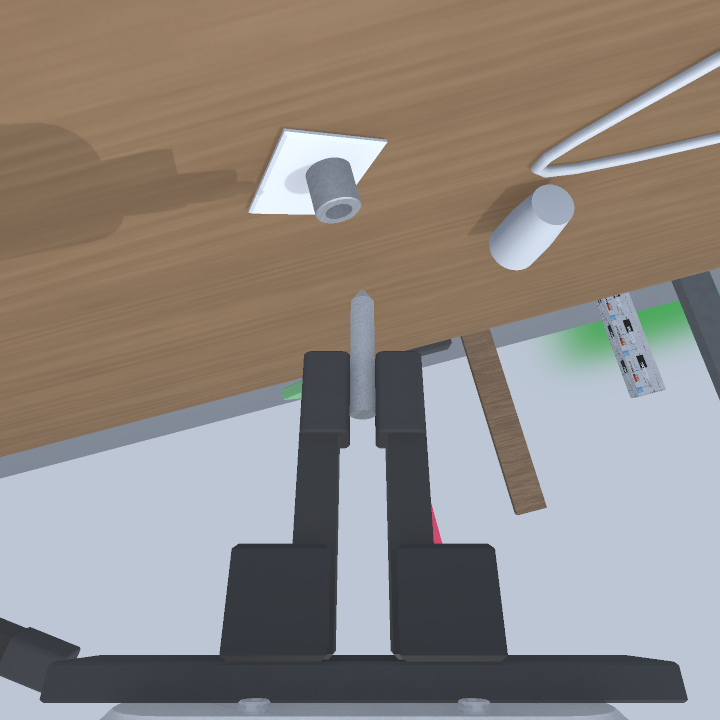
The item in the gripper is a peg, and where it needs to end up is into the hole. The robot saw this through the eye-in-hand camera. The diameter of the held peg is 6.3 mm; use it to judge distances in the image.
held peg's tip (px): [362, 291]
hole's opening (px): [338, 211]
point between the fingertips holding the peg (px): [362, 362]
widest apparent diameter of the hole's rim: 28 px
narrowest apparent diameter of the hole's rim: 14 px
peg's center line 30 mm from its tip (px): [362, 391]
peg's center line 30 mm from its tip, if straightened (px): [390, 396]
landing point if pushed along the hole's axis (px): [339, 206]
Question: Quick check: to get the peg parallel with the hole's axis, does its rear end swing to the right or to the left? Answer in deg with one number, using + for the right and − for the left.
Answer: 12
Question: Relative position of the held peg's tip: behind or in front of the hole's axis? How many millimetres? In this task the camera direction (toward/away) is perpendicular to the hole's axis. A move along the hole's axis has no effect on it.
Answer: in front, 2.6 mm
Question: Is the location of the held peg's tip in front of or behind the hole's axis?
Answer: in front
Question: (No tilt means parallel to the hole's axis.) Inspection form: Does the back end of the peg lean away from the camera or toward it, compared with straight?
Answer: The back end leans 18° toward the camera.
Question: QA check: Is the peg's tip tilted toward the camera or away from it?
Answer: The tip is tilted 18° away from the camera.
